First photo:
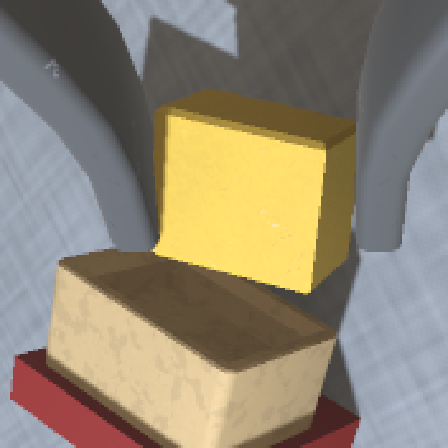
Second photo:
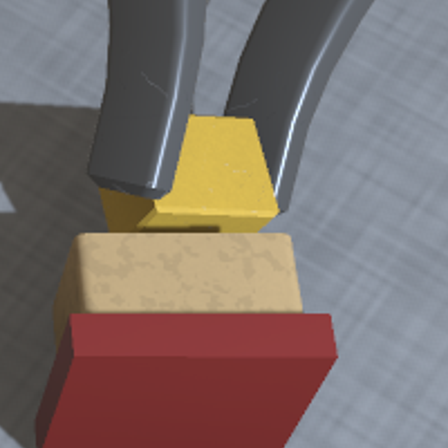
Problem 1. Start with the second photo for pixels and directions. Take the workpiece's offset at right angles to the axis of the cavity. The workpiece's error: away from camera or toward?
Away from the camera.
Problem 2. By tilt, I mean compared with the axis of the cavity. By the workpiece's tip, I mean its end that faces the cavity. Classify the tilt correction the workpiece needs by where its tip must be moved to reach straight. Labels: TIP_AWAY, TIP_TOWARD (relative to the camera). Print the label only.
TIP_TOWARD
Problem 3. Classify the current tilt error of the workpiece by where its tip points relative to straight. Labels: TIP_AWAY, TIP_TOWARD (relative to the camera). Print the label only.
TIP_AWAY
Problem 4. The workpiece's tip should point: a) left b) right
a
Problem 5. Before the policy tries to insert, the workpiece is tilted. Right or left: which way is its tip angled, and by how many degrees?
Right, 6 degrees
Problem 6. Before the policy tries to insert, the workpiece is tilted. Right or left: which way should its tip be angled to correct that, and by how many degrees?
Left, 6 degrees
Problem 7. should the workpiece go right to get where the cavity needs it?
no
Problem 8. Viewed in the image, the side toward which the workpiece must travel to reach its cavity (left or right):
Left
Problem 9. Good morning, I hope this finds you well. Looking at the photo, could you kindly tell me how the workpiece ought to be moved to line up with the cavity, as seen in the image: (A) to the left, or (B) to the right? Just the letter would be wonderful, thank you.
A
